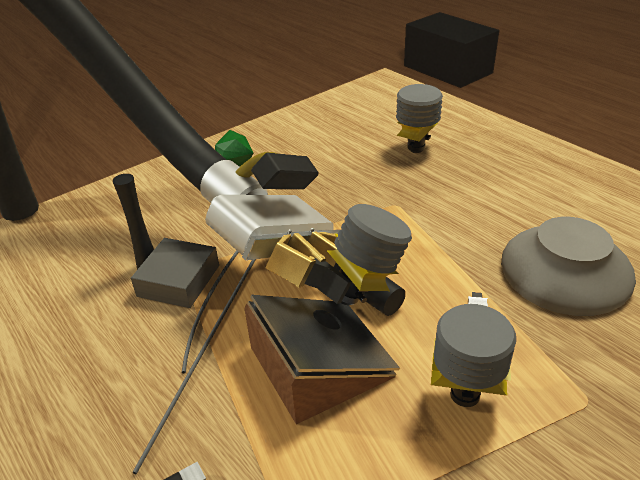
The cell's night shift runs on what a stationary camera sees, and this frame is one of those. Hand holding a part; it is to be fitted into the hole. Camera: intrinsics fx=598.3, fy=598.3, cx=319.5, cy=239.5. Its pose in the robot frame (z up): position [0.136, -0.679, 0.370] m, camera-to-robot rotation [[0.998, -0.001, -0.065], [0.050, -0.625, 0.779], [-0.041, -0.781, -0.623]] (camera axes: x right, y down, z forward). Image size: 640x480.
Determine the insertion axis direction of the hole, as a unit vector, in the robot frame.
[-0.44, -0.26, -0.86]
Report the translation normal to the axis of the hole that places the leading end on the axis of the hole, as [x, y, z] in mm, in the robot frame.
[-5.5, -7.4, 5.1]
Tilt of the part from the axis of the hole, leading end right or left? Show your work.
Leading end at [344, 299]
50 mm back along its center line: [366, 253]
If it were straight, that would be at [369, 252]
The difference has a component of 2.4 px left
At about 1.17 px/mm, that's 2.4 / 1.17 = 2.1 mm
Its tail end leans asin(2.1 / 50) = 2° that way, so its leading end points right
Answer: right
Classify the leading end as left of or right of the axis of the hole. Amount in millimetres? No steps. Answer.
right, 4.4 mm
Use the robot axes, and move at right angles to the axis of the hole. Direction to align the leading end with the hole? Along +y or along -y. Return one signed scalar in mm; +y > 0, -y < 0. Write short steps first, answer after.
Move right ≈ -4.4 mm, along [0.88, -0.31, -0.36]
Move farther from the camera ≈ -9.6 mm, along [0.17, 0.91, -0.37]
y: -4.4 × -0.31 + -9.6 × 0.91 = -7.4 mm
Answer: -7.4
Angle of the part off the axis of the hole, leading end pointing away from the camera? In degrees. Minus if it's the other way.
4
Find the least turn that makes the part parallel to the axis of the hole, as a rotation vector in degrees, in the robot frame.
[-3, 3, 1]
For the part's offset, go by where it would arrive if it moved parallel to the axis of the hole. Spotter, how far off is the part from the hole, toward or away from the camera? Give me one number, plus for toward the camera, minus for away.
-9.6 mm
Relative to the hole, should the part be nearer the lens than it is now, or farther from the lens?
Nearer
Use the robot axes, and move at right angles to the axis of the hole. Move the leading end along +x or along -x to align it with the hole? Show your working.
Move right ≈ -4.4 mm, along [0.88, -0.31, -0.36]
Move farther from the camera ≈ -9.6 mm, along [0.17, 0.91, -0.37]
x: -4.4 × 0.88 + -9.6 × 0.17 = -5.5 mm
Answer: -x
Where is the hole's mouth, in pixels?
[327, 319]
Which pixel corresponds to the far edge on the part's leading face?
[346, 295]
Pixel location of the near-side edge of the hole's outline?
[324, 325]
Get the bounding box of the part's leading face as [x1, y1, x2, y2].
[335, 293, 353, 305]
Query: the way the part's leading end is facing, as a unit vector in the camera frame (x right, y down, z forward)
[-0.36, 0.83, 0.42]
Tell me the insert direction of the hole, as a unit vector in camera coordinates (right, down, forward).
[-0.42, 0.84, 0.36]
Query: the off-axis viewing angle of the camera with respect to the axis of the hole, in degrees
63°
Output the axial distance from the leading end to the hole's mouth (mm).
20.6 mm
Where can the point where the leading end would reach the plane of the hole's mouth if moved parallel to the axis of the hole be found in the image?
[334, 317]
